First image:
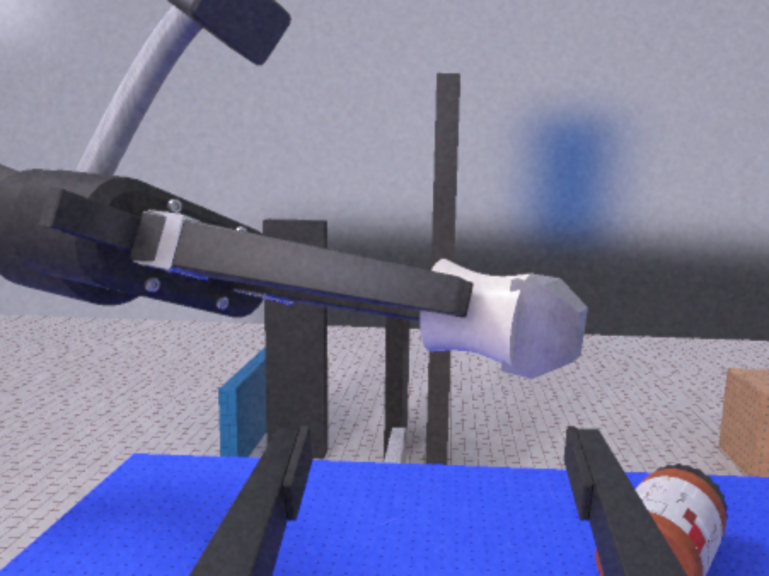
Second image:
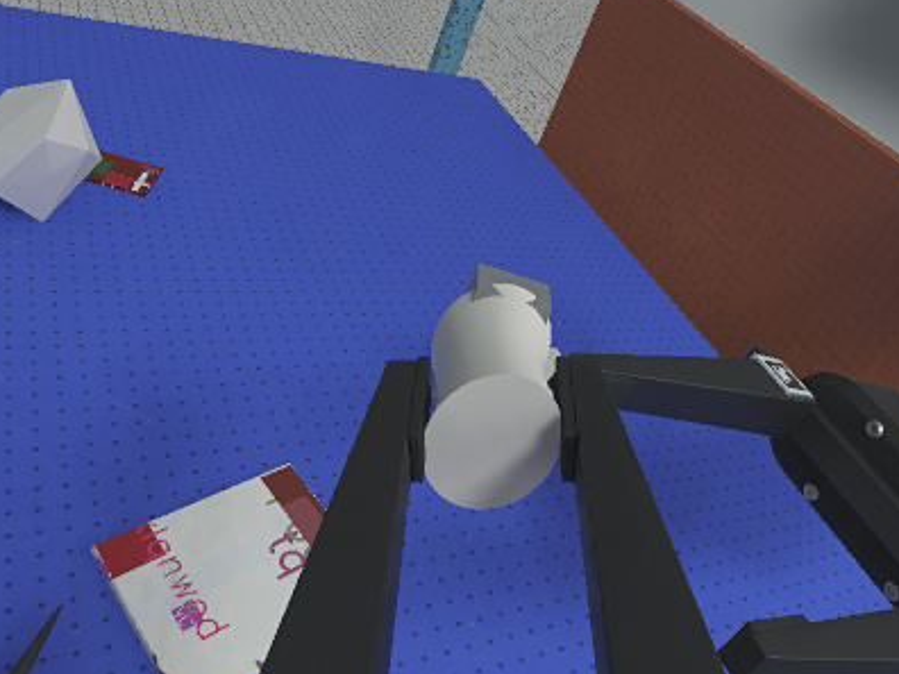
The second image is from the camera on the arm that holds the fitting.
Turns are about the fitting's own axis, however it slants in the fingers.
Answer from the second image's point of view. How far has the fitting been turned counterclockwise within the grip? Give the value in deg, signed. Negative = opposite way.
-20

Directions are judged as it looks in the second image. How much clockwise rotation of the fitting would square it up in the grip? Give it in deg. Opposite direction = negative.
-20

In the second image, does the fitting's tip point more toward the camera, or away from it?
Away
